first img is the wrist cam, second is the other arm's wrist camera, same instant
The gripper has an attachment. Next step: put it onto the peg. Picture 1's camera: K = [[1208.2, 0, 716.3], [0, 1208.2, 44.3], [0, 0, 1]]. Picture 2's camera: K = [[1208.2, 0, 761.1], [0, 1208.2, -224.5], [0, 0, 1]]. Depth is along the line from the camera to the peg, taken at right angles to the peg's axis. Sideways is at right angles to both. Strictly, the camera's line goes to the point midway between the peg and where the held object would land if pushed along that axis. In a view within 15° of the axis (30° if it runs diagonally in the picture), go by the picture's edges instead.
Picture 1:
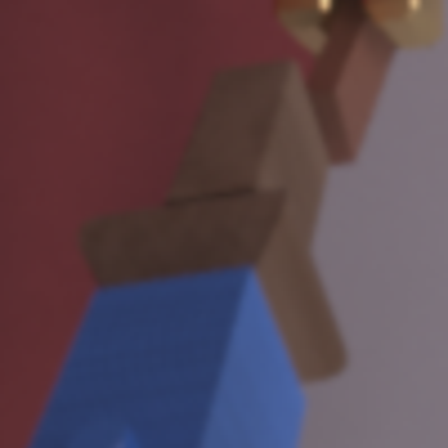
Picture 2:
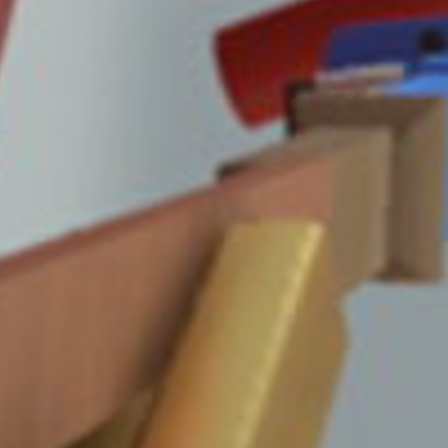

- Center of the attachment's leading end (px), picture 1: x=274, y=118
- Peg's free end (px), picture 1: x=328, y=129
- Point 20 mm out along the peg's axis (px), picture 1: x=280, y=245
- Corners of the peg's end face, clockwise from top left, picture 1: x=300, y=93, x=335, y=90, x=355, y=163, x=321, y=166
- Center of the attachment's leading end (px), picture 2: x=256, y=248
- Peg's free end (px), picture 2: x=306, y=214
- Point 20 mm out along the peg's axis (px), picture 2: x=370, y=182
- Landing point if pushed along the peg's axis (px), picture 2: x=250, y=251
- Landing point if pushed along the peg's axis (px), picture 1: x=278, y=110
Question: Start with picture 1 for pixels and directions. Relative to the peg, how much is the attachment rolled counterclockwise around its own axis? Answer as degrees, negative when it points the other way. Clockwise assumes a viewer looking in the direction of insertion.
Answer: +1
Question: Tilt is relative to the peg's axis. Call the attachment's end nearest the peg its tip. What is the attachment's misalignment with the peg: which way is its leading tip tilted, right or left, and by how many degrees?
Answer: Left, 5 degrees
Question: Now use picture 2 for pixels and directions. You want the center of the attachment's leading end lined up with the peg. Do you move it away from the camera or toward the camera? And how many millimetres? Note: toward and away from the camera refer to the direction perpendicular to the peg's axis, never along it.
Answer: 5.6 mm toward
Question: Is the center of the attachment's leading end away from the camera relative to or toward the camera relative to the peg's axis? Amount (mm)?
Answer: 5.6 mm away
